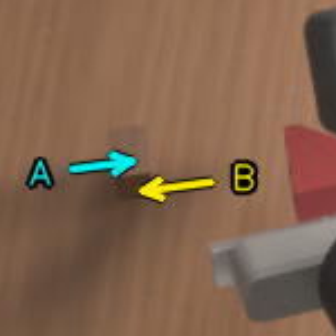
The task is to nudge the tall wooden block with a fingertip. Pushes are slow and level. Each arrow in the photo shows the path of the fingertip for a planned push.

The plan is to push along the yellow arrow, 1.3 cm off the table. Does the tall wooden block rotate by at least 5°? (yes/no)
yes
